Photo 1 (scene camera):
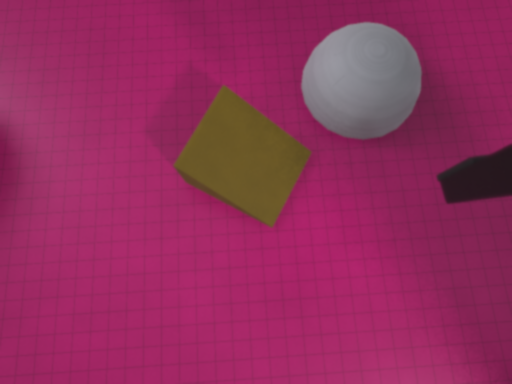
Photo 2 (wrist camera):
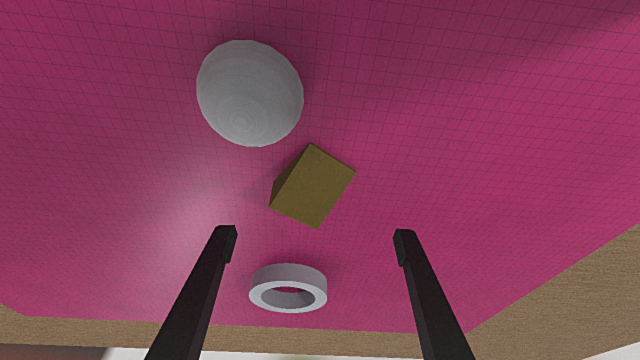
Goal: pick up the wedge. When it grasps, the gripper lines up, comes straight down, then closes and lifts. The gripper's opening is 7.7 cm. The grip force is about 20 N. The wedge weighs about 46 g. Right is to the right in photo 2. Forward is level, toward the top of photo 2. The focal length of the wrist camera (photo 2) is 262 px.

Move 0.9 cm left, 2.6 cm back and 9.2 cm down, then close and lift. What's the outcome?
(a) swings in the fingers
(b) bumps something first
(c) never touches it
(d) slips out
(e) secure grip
d

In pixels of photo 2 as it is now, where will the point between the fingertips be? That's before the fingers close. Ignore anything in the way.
(306, 154)

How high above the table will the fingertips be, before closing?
0.5 cm

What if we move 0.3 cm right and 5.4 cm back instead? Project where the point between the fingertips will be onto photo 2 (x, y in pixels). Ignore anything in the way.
(321, 280)

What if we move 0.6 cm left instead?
(302, 230)

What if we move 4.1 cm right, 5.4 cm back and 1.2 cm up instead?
(384, 301)

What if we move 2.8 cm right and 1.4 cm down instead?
(368, 208)
